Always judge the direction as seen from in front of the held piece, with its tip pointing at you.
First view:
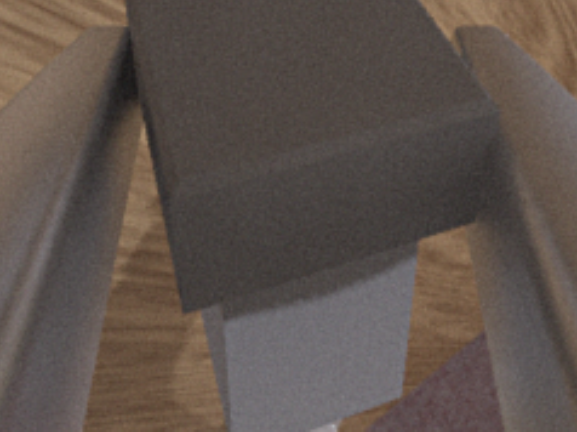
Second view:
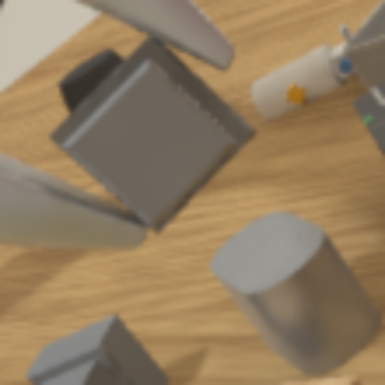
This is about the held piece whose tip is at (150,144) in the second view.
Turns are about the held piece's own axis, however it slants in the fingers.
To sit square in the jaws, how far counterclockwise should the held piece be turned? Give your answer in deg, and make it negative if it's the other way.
18
